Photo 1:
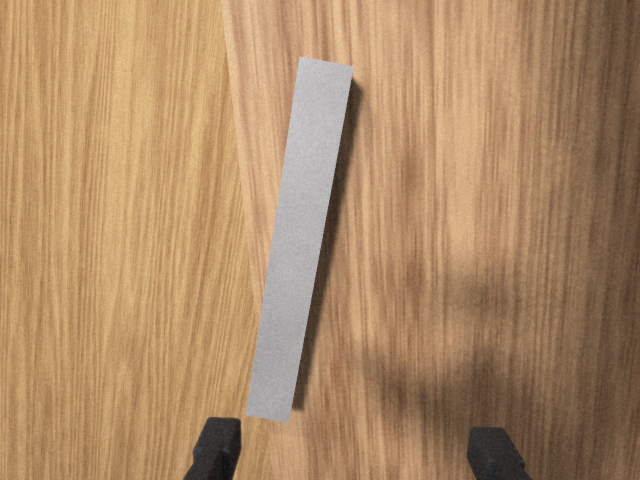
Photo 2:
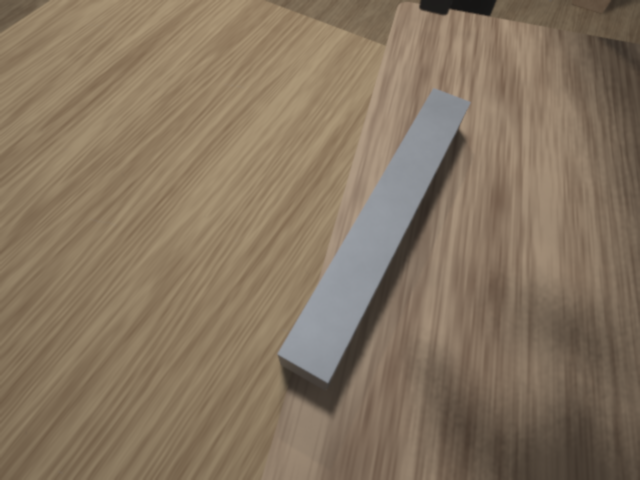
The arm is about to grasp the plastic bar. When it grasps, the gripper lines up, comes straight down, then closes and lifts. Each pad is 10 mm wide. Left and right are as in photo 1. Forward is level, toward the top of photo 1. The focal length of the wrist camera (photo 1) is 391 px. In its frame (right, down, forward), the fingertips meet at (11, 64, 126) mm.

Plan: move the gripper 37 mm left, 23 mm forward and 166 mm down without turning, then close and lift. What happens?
It's held firmly, and lifts cleanly.

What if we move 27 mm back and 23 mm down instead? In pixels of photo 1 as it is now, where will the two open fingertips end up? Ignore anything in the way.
(257, 451) and (441, 458)

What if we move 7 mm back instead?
(242, 451) and (466, 459)

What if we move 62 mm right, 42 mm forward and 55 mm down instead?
(408, 262) and (579, 267)

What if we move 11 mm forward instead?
(240, 403) and (470, 411)
